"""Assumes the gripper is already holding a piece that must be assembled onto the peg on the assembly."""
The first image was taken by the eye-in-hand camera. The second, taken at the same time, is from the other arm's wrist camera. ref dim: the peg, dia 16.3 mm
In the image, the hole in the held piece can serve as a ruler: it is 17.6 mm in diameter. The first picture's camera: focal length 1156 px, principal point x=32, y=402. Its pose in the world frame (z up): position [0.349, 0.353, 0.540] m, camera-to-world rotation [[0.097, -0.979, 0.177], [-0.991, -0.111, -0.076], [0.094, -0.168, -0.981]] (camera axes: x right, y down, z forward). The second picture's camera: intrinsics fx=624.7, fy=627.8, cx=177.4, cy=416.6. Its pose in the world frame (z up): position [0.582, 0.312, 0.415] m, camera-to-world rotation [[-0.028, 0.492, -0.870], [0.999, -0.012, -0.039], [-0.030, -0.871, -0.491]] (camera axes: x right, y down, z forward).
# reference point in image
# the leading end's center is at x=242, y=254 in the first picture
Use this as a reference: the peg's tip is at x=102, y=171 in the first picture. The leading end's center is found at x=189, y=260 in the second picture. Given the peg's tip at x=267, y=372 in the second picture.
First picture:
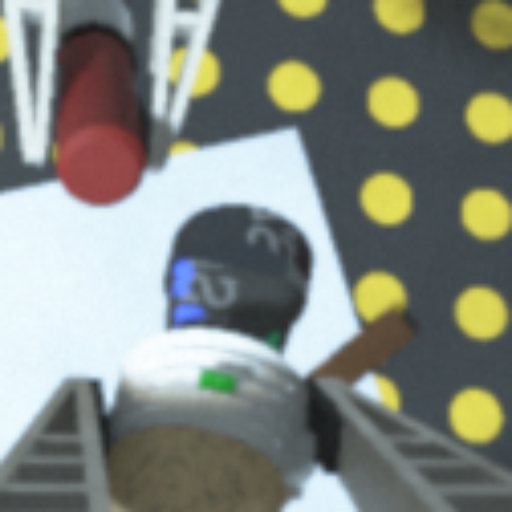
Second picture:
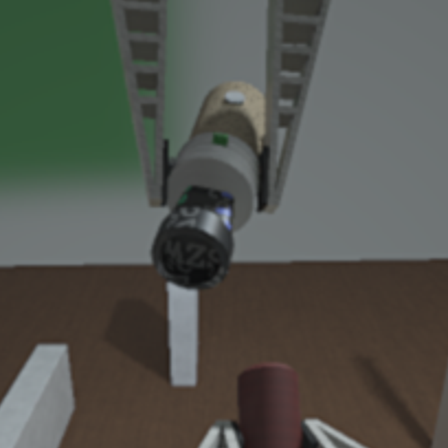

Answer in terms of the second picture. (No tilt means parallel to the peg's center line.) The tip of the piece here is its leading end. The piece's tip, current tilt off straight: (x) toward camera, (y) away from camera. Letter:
x
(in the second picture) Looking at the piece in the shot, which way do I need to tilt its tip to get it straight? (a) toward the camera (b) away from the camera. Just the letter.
b
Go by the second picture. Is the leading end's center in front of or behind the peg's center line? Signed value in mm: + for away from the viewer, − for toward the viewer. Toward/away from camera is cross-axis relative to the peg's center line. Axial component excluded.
-4.9
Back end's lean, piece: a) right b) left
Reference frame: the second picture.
a
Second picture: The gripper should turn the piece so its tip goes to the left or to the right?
So the tip goes to the right.
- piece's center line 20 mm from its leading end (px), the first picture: x=222, y=350
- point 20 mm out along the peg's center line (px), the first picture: x=106, y=224
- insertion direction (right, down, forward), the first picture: [0.01, -0.60, 0.80]
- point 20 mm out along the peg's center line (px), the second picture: x=263, y=304
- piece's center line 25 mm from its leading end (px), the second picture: x=206, y=206
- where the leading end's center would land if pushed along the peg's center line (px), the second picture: x=190, y=367
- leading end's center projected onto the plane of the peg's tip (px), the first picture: x=217, y=166
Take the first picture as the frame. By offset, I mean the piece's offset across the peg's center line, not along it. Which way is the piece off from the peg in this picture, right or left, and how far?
Right, 20.6 mm
